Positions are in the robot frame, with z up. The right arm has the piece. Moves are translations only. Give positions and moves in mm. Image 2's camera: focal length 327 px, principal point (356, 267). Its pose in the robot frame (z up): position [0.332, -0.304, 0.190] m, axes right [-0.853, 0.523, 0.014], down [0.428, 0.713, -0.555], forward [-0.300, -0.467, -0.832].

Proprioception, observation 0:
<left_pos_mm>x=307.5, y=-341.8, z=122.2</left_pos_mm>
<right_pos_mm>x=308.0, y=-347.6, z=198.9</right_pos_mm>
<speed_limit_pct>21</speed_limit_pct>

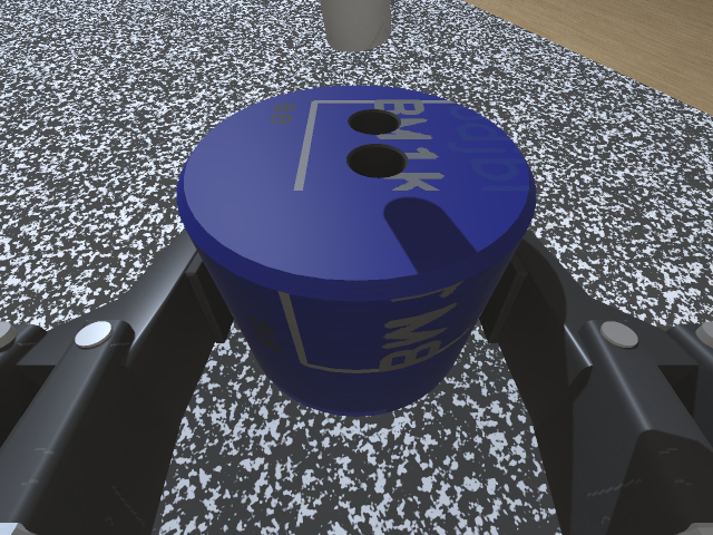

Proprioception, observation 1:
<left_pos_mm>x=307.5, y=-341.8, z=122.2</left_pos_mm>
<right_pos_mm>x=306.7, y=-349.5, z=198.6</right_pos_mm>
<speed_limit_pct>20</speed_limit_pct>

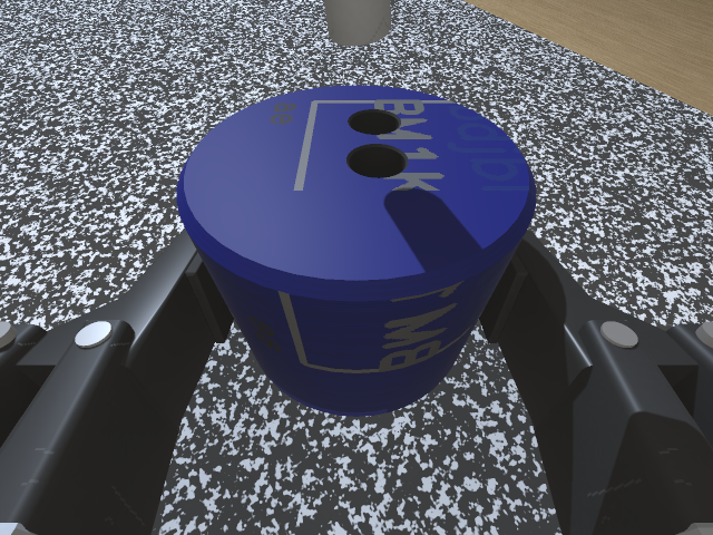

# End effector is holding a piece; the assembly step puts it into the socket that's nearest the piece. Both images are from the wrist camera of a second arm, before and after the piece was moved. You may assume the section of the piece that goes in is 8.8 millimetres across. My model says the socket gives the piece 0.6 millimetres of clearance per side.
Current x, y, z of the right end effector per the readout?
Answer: x=306.7, y=-349.5, z=198.6
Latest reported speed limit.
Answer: 20%
